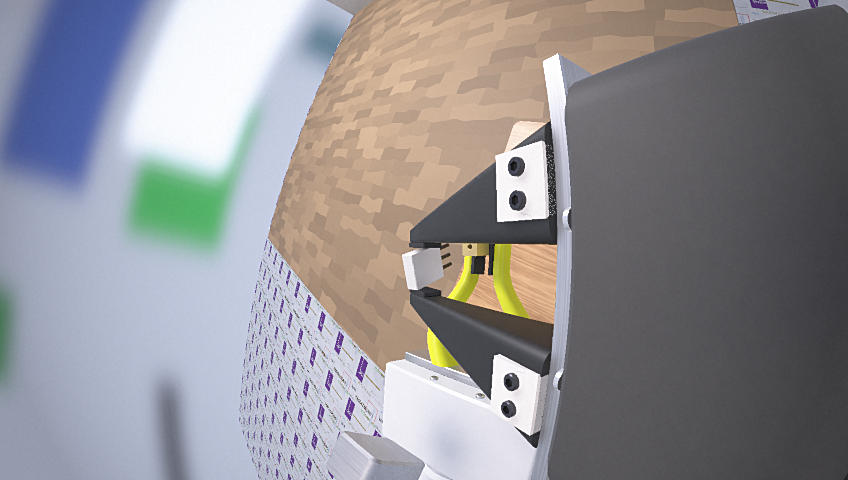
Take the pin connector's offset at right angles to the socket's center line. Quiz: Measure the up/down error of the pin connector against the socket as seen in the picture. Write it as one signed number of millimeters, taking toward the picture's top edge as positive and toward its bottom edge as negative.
-9 mm
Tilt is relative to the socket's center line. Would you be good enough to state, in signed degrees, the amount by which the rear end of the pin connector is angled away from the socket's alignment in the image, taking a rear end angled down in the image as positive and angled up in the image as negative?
+13°
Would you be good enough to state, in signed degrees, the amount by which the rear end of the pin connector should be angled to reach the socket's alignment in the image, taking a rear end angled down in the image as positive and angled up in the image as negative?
-13°
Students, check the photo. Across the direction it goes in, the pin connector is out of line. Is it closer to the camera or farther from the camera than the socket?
Farther
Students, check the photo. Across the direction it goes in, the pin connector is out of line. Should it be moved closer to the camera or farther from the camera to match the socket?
Closer
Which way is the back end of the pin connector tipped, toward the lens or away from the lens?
Toward the lens
